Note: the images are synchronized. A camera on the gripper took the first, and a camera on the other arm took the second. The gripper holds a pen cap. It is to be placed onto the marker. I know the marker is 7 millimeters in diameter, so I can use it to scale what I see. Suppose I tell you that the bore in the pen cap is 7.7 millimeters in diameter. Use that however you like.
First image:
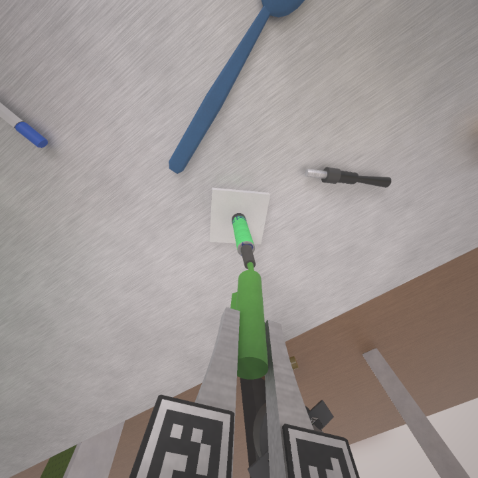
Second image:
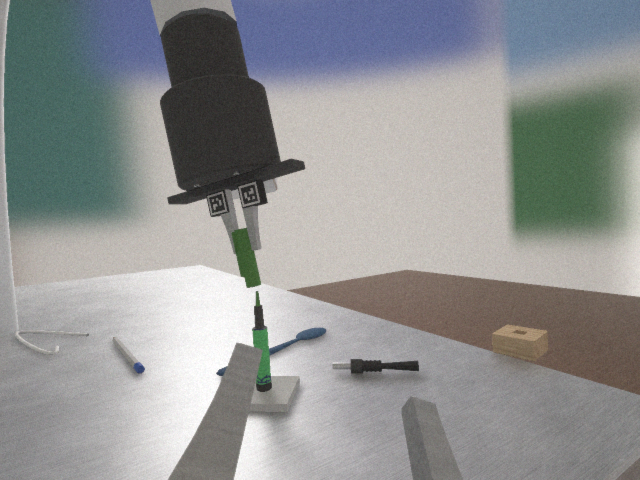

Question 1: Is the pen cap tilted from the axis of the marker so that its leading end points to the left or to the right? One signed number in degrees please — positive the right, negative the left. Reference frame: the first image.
+8
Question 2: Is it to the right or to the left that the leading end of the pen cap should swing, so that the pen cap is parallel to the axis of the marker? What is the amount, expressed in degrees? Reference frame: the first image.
Left, 8°
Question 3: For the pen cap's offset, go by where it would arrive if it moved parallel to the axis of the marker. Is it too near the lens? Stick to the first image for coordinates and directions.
Yes
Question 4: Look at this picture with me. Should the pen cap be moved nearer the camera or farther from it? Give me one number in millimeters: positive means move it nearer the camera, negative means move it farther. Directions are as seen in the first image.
-2.5 mm
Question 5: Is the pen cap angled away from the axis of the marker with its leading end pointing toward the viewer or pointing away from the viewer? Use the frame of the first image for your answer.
Away
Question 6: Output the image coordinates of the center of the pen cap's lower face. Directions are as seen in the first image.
[249, 279]
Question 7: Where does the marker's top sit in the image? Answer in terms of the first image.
[253, 277]
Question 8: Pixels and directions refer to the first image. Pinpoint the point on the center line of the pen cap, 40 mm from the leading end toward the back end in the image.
[249, 358]
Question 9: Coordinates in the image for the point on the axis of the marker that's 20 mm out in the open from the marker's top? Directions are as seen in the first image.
[260, 307]
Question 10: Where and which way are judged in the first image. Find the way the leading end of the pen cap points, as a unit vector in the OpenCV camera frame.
[0.03, -0.46, 0.89]
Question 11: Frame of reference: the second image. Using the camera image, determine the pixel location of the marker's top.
[257, 291]
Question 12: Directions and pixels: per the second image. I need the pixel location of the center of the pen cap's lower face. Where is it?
[254, 286]
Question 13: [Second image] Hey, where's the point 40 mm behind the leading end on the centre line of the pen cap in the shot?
[242, 233]
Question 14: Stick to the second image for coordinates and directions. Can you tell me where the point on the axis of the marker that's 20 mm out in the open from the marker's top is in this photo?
[255, 264]
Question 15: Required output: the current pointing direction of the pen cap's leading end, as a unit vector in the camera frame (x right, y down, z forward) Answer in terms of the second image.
[0.21, 0.98, 0.02]
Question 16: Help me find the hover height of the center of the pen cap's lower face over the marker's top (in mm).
3.5 mm
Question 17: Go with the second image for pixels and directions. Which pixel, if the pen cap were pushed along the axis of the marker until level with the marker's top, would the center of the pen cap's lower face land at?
[254, 290]
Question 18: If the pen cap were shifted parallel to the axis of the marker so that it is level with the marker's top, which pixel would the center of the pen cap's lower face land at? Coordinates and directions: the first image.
[248, 274]
